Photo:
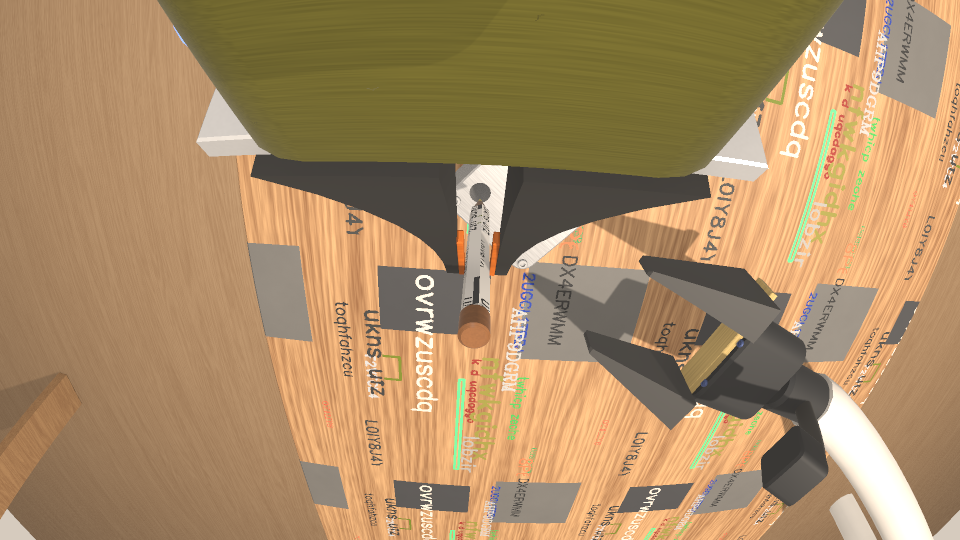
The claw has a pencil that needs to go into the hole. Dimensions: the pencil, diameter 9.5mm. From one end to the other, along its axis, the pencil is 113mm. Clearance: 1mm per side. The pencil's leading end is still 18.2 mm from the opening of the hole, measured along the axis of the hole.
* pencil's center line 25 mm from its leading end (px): [479, 219]
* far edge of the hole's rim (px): [479, 202]
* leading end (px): [480, 199]
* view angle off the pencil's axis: 20°
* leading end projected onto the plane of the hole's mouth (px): [480, 188]
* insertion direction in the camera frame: [0.02, -0.48, 0.88]
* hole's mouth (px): [480, 192]
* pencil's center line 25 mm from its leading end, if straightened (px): [479, 219]
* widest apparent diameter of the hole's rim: 21 px
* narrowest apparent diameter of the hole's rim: 20 px
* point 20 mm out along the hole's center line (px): [479, 206]
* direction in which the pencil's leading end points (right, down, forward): [0.02, -0.48, 0.88]

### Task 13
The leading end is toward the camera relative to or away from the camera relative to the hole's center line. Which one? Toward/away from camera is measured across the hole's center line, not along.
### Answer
toward
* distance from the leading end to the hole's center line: 2.6 mm
